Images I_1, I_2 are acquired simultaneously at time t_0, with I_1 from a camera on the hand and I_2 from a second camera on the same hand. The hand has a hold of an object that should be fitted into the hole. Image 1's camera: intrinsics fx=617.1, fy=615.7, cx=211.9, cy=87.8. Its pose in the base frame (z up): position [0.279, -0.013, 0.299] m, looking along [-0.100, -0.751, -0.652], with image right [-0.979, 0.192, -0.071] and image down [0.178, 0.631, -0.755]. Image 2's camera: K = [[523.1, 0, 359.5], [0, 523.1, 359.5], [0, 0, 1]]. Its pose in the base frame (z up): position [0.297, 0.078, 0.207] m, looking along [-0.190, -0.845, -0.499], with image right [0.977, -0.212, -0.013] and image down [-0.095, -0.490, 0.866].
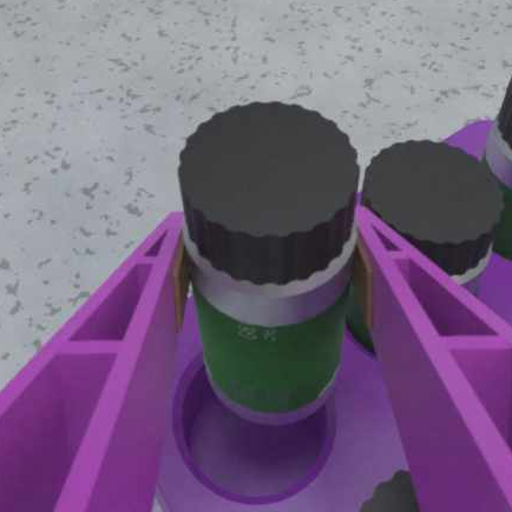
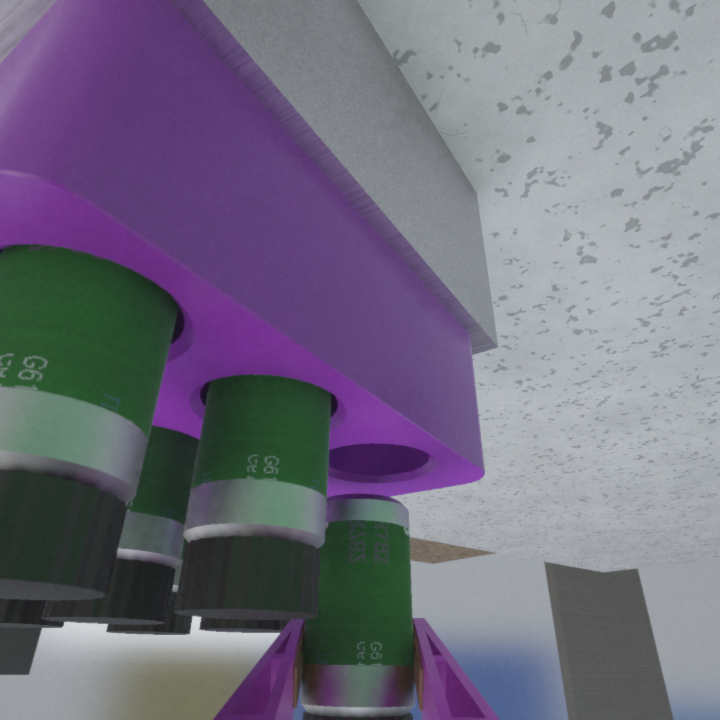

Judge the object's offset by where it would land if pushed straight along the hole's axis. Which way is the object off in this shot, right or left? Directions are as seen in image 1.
It's off to the right.
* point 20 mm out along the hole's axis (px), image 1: (250, 368)
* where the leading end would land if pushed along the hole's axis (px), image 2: (360, 472)
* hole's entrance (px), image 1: (253, 409)
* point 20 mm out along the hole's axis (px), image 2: (375, 535)
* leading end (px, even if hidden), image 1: (271, 358)
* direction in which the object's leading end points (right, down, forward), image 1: [0.07, 0.75, 0.65]
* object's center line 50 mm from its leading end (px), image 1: (268, 216)
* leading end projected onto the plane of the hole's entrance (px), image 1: (271, 379)
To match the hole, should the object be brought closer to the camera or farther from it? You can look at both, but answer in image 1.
Closer
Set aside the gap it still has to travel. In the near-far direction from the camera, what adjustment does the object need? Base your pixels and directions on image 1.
Move it nearer the camera.
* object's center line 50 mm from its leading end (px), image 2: (357, 706)
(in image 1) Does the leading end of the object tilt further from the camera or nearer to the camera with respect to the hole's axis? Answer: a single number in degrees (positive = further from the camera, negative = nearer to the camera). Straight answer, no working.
0
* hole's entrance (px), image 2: (375, 465)
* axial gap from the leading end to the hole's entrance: 10.1 mm
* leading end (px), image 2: (360, 504)
